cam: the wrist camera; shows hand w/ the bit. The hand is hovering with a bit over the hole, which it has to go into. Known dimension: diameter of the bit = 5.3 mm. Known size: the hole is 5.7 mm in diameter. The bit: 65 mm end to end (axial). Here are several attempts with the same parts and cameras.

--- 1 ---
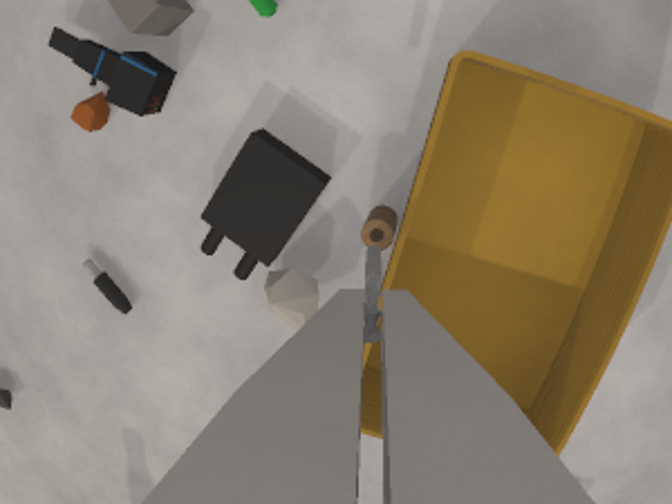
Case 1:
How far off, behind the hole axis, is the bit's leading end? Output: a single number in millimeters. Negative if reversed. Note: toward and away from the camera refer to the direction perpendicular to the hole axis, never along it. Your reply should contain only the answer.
-3
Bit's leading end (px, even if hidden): (373, 251)
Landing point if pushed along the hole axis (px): (381, 229)

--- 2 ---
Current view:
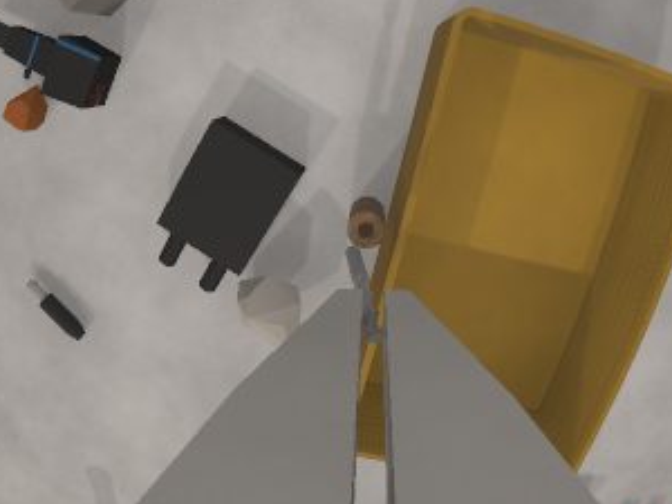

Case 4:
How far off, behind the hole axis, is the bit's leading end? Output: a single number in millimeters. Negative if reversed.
8
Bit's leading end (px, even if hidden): (352, 252)
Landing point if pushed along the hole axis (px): (352, 251)

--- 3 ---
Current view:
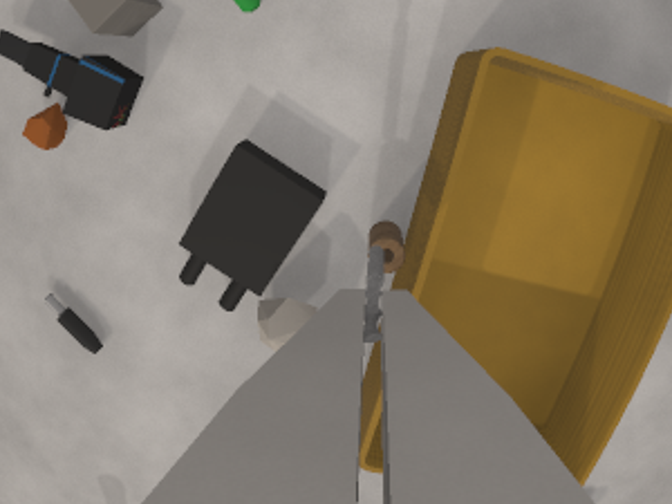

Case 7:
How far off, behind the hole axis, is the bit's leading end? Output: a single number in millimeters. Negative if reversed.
-3
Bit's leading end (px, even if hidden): (376, 251)
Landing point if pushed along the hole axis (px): (376, 249)

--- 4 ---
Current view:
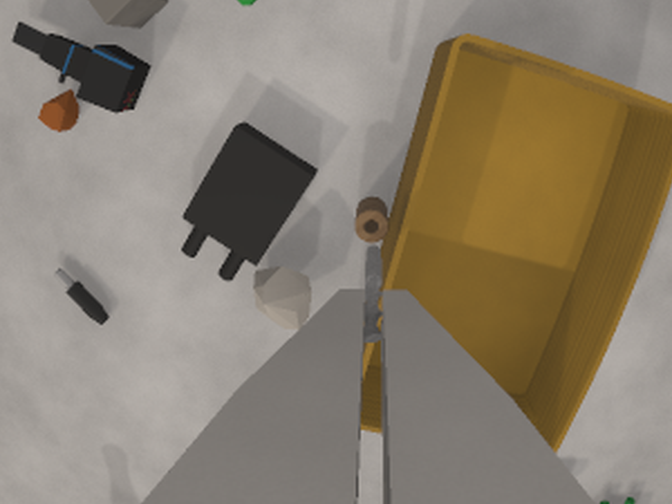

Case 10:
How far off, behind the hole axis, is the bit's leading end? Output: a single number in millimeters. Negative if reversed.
2
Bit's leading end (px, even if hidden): (373, 251)
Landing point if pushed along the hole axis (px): (373, 232)

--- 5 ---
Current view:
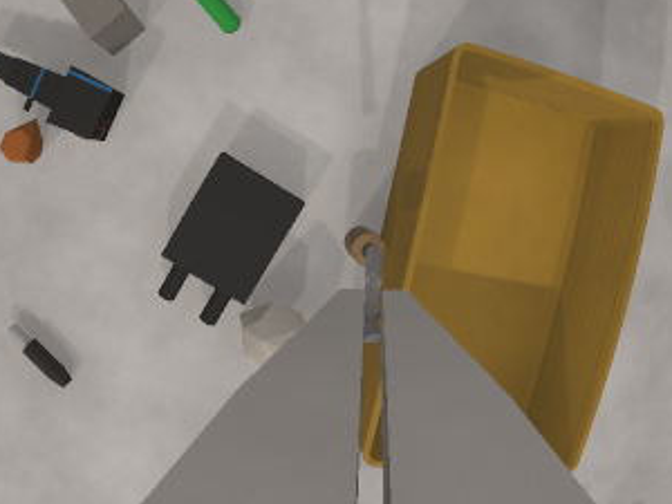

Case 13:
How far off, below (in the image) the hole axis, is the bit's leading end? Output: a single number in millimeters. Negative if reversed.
-2
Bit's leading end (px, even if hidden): (373, 251)
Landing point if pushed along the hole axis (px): (366, 246)
